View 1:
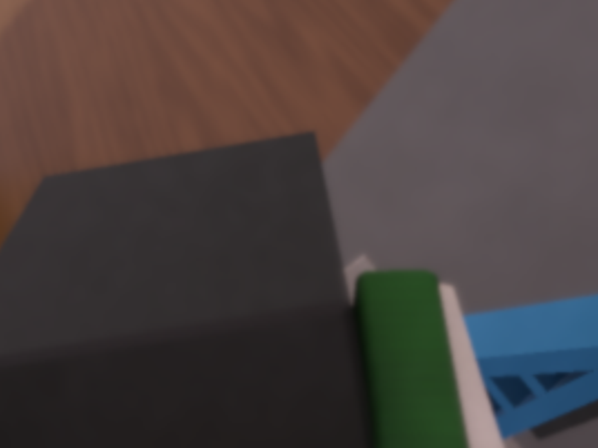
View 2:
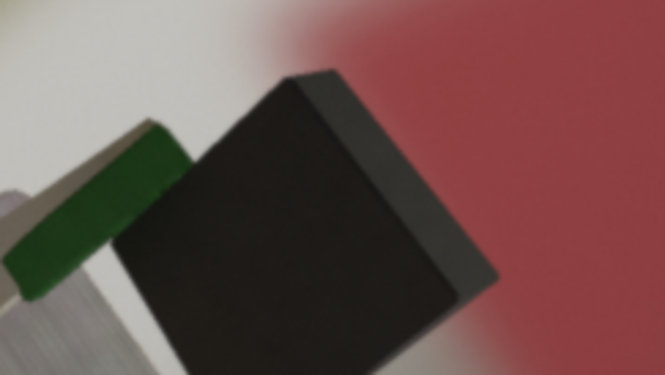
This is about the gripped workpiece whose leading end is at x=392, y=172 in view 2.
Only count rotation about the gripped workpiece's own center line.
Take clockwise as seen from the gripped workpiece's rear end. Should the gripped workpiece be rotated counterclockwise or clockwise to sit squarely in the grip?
Clockwise
